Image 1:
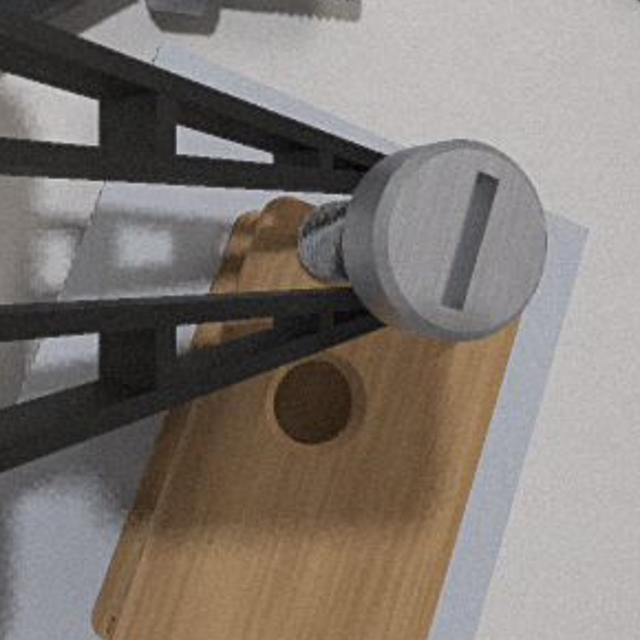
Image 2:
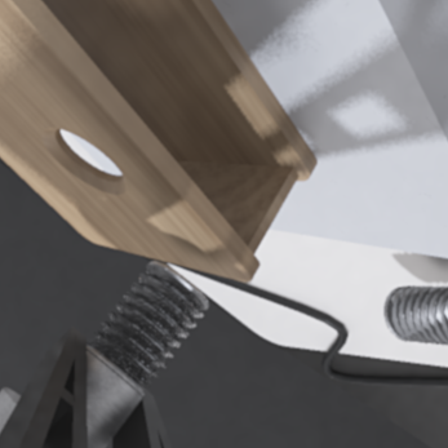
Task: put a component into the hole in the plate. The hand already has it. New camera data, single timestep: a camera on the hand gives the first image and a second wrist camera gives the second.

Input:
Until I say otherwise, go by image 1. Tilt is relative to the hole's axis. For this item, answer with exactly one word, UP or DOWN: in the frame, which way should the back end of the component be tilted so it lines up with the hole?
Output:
UP
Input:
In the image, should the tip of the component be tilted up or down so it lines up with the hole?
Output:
down
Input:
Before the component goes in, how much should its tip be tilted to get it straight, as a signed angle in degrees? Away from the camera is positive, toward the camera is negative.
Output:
+5°
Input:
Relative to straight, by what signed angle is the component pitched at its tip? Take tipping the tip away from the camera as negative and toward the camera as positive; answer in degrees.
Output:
+5°
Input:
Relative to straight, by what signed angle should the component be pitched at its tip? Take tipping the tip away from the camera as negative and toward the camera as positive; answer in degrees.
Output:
-5°
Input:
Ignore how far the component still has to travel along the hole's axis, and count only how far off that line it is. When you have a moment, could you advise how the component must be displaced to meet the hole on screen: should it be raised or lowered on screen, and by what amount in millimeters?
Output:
Lowered, 32.4 mm
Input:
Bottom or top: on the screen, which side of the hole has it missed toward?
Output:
top
